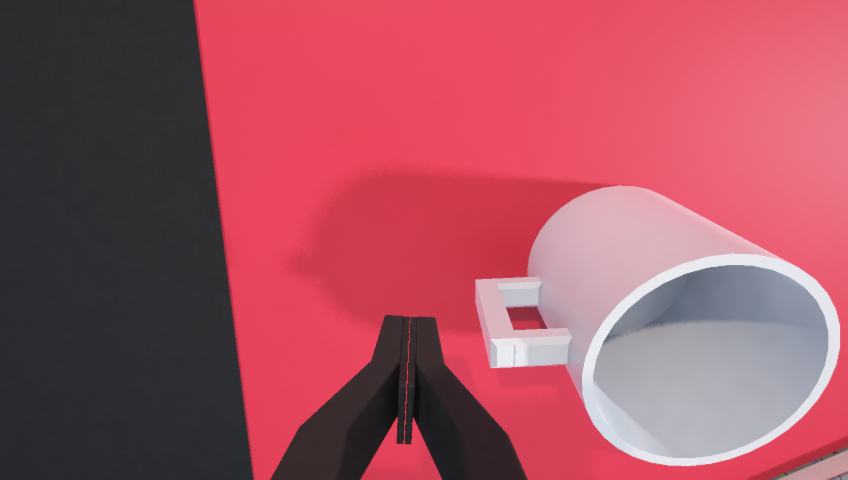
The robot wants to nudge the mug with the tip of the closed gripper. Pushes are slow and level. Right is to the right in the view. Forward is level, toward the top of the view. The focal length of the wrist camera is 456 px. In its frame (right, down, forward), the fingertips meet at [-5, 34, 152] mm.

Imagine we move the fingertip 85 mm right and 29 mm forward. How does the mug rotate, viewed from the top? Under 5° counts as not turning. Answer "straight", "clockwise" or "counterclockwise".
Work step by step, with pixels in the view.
The push goes from [408, 342] to [678, 262].
In the view, it goes mostly right.
The center of mass is at [627, 300]. Projected to the push's height, it's at [675, 354].
The push's line passes above the center of mass.
Pushing right, above the center of mass, turns it clockwise.
Answer: clockwise

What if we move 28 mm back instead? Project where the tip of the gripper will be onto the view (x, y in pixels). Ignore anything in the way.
[409, 410]

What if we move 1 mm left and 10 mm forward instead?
[405, 316]

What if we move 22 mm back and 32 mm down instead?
[411, 345]

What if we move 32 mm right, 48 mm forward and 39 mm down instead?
[495, 173]

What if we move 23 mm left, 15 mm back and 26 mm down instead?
[354, 338]

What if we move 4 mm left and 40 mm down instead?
[401, 287]

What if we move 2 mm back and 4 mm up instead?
[408, 356]
